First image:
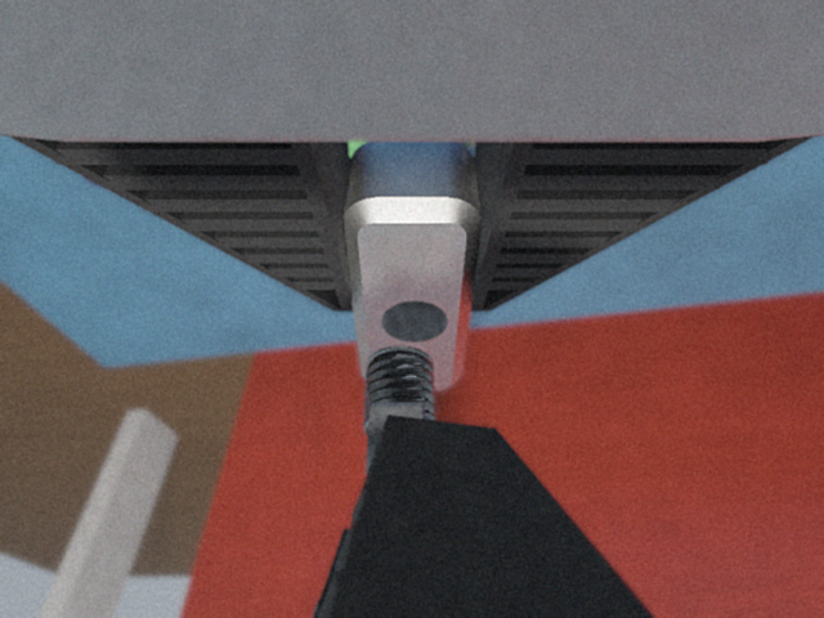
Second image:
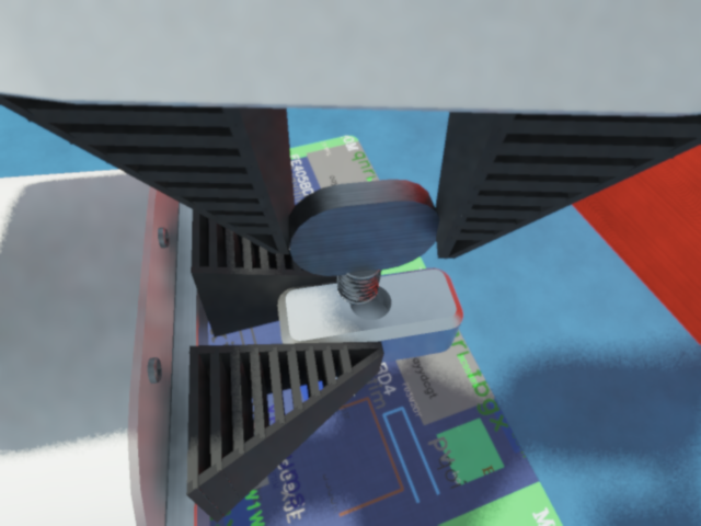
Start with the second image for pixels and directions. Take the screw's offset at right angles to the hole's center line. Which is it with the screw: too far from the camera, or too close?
Too close to the camera, 3.2 mm.
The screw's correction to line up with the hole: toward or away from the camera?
Away
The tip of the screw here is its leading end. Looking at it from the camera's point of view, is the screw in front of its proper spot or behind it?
front
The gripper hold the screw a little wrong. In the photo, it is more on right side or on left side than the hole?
Left side
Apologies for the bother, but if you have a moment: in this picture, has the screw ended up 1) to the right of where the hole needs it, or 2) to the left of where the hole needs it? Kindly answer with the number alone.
2
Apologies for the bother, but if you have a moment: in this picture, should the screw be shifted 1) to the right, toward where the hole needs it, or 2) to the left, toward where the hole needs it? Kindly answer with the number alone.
1
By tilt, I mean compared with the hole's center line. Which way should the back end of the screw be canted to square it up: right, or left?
It should be canted left.
